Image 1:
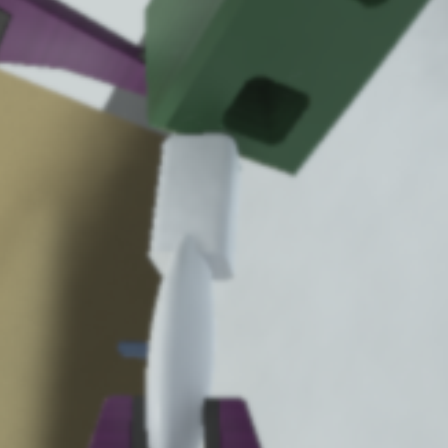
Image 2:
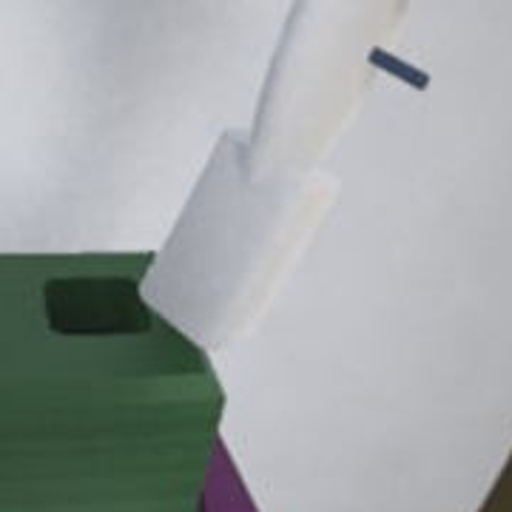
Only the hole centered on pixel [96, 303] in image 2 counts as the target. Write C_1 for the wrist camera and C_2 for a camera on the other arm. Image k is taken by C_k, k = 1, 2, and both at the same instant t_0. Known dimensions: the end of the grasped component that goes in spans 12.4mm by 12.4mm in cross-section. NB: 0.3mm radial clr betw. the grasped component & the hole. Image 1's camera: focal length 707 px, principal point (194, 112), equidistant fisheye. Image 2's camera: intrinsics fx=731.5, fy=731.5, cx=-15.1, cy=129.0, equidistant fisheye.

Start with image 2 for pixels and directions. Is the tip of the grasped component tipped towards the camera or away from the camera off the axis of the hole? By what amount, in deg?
Towards, 6 deg
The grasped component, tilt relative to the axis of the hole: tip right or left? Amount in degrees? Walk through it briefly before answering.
Tip at (195, 313)
30 mm back along its center line: (320, 86)
If it were straight, that would be at (232, 66)
The difference has a component of 94.2 px right
At about 9.31 px/mm, that's 94.2 / 9.31 = 10.1 mm
Its tail end leans asin(10.1 / 30) = 20° that way, so its tip points left
Answer: Left, 20 deg
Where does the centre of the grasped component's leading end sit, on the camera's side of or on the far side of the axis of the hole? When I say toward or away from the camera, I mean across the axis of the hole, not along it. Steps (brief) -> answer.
Image 2: tip at (195, 313), hole at (96, 303)
Image 1: tip at (203, 152), hole at (265, 112)
Let g be the gap along the axis, d the offset away from image 2's camera, and s the offset to the right in image 2
s ≈ 12.1 mm
In image 2 it looks -0.3 mm out along the axis: 0.83 g + 0.56 d - 0.04 s = -0.3
In image 1 it looks -12.2 mm across the axis (right is positive): 0.51 d - 0.86 s = -12.2
Solving: g = 2.6 mm, d = -3.5 mm
Answer: Camera's side
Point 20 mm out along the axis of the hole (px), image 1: (285, 193)
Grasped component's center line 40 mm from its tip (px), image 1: (181, 378)
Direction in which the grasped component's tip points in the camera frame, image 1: [0.09, -0.83, 0.55]
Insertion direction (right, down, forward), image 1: [-0.08, -0.62, 0.78]
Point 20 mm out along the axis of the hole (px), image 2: (110, 156)
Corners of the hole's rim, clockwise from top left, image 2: (40, 277), (136, 275), (157, 331), (50, 335)
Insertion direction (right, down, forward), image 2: [-0.01, 0.93, 0.36]
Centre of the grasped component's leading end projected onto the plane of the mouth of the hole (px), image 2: (191, 332)
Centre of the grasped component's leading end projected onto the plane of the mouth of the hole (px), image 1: (202, 142)
